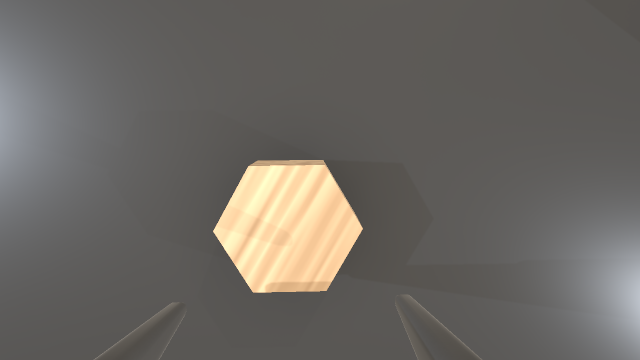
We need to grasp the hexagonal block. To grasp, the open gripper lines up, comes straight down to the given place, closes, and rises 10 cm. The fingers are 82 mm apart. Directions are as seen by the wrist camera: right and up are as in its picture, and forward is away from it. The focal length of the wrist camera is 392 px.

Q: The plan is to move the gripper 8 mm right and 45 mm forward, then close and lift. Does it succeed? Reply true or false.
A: false

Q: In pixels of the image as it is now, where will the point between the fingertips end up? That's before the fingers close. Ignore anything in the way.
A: (313, 276)
